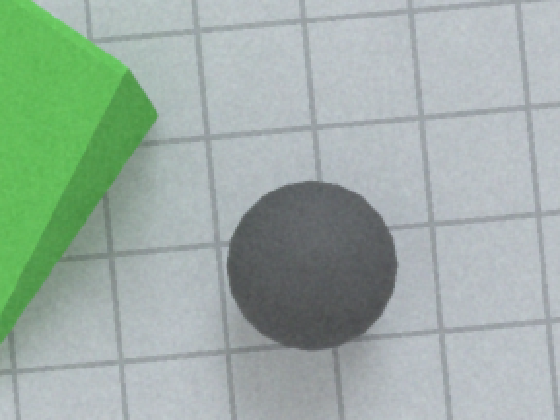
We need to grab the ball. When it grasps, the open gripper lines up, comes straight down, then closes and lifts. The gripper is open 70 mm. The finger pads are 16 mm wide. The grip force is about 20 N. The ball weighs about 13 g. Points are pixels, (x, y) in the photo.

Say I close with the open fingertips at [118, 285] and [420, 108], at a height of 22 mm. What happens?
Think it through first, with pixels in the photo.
Way in: clear.
The fingers overlap it by 10 mm from their tips.
They meet a corner or a slope.
That's too steep for friction to hold.
Answer: It slips out of the fingers as they lift.
